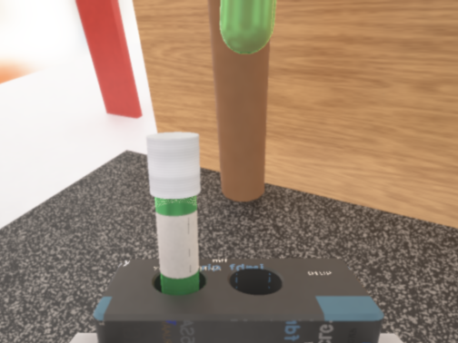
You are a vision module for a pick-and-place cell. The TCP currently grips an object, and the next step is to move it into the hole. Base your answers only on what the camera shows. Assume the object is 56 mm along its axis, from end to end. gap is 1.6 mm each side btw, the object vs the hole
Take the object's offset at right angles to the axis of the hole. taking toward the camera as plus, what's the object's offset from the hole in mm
+5.6 mm
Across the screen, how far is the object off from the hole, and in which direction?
3.3 mm to the left
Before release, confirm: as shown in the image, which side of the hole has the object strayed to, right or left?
Left
